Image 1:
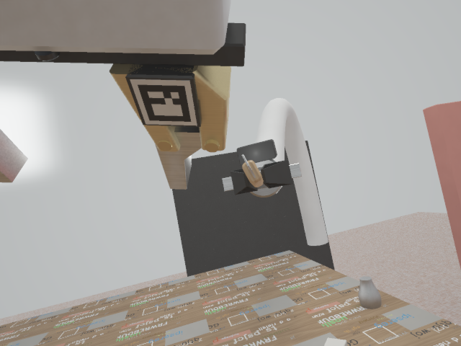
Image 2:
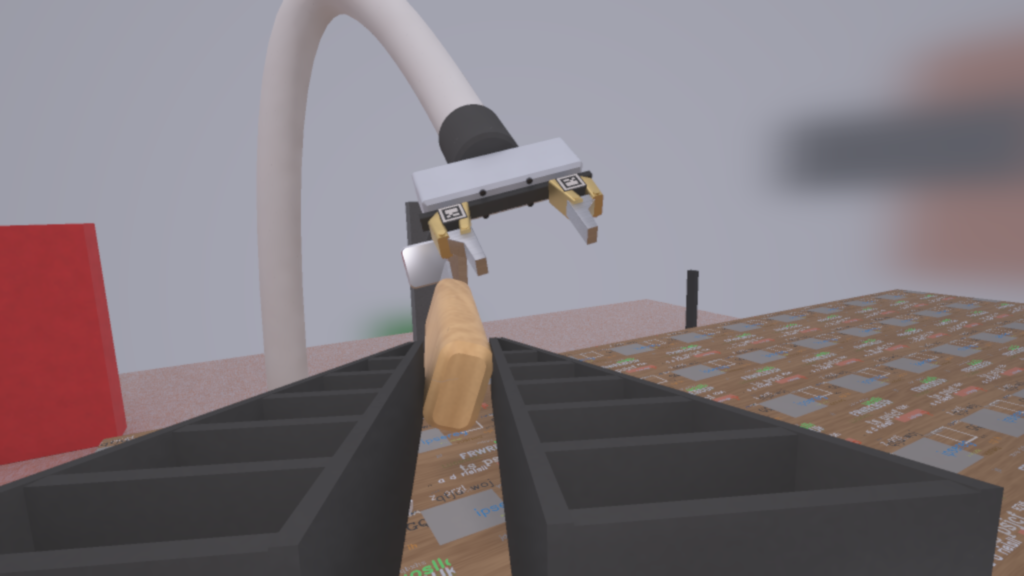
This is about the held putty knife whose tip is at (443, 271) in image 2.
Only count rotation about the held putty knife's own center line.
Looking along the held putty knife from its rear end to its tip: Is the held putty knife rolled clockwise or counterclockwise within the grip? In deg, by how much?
clockwise, 18 degrees
